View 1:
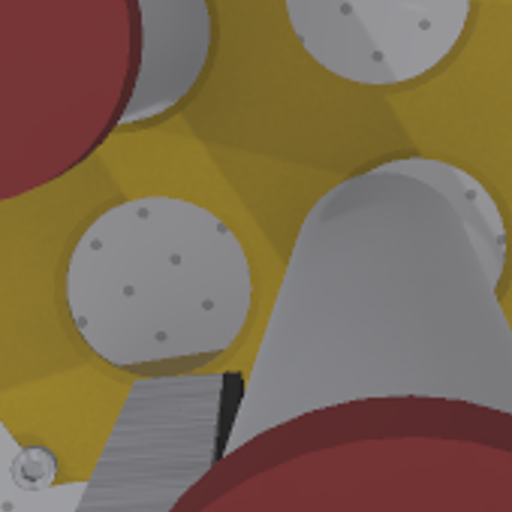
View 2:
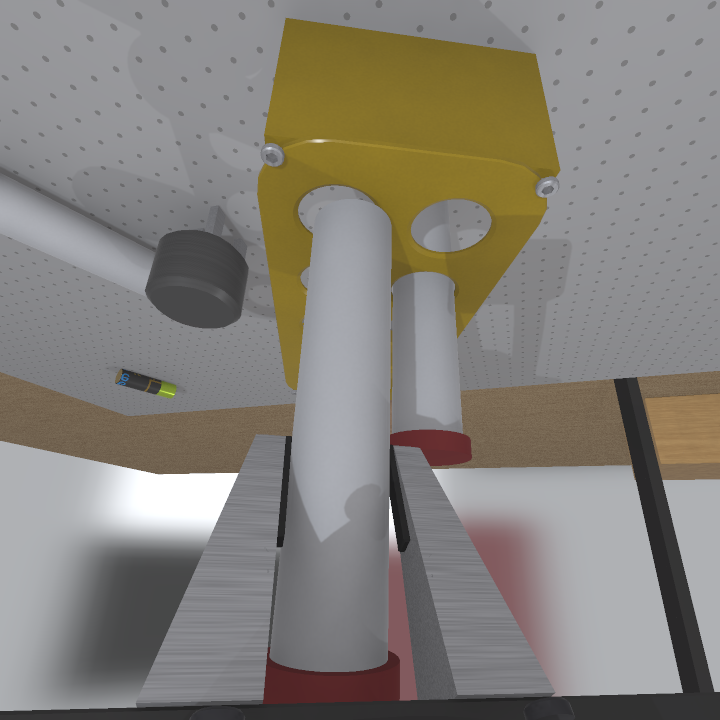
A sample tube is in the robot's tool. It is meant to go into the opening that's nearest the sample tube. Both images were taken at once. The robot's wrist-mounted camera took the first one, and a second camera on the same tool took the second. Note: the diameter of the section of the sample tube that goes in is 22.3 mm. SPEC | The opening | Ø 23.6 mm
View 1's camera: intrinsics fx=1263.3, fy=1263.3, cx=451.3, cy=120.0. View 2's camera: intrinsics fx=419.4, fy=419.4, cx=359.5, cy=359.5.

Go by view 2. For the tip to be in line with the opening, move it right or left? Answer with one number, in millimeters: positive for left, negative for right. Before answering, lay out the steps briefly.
Tip at (353, 225), opening at (338, 219)
Gap along the axis ≈ 1.7 mm
Pushed straight in, it lands at (353, 220)
Its miss has a component of 15.0 px right
Scale that way ≈ 3.43 px/mm
Offset = 15.0 / 3.43 = 4.4 mm
So: 4.4
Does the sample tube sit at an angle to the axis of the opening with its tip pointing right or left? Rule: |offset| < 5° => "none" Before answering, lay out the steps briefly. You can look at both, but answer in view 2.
Tip at (353, 225)
50 mm back along its center line: (344, 387)
If it were straight, that would be at (344, 387)
The difference has a component of 0.0 px left
At about 4.13 px/mm, that's 0.0 / 4.13 = 0.0 mm
Its back end leans asin(0.0 / 50) = 0° that way
So: none
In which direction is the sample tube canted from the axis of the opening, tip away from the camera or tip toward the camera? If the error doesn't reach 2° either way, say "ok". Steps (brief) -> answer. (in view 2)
If it were straight, the sample tube would be seen about 48° from end-on
It's seen about 48° from end-on
Its back end leans 48 - 48 = 0°
So: ok
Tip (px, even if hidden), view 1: (383, 257)
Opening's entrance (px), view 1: (416, 249)
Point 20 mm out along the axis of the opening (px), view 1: (422, 281)
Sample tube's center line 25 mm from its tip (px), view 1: (385, 300)
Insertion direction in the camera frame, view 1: [-0.06, -0.08, 0.99]
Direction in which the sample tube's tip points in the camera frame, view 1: [-0.06, -0.08, 0.99]
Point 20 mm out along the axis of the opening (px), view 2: (334, 276)
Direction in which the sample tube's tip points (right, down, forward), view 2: [0.04, -0.91, 0.40]
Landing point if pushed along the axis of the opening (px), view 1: (383, 255)
